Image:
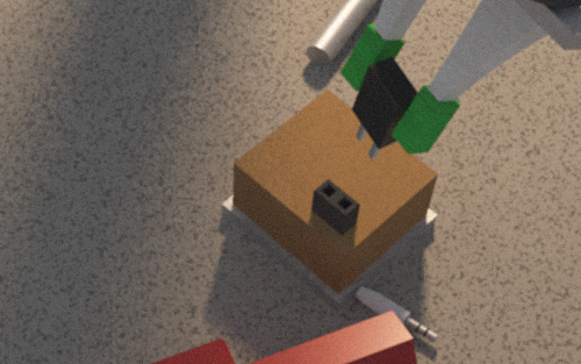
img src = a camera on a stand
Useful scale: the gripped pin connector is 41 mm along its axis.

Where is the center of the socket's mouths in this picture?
(336, 197)

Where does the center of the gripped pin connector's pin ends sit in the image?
(366, 146)

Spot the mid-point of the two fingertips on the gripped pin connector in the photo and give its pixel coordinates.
(383, 111)

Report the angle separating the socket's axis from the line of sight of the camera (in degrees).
35

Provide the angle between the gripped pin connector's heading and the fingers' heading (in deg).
27

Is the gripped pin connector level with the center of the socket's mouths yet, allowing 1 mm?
No

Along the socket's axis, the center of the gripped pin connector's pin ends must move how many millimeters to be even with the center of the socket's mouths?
40.5 mm

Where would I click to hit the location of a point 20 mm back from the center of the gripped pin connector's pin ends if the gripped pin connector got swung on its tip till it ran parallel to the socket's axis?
(373, 109)

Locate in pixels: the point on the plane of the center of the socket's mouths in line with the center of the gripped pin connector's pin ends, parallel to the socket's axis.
(354, 212)

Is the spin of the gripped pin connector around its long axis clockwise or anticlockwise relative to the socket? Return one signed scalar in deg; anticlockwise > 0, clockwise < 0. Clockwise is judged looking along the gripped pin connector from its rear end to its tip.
-15

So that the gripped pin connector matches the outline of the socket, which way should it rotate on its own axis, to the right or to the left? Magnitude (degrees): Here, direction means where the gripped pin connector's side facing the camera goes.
15° right

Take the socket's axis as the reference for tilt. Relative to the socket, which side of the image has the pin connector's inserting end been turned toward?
Left

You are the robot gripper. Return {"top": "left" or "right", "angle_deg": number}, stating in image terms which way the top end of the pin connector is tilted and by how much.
{"top": "right", "angle_deg": 7}

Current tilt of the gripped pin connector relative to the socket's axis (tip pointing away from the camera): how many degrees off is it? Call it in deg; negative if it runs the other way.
+6

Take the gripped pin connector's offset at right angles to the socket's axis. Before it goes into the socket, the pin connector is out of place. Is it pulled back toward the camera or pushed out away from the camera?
Pulled back

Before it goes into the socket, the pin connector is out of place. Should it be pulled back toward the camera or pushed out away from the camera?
Pushed out

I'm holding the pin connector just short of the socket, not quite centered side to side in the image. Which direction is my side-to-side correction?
Leftward.
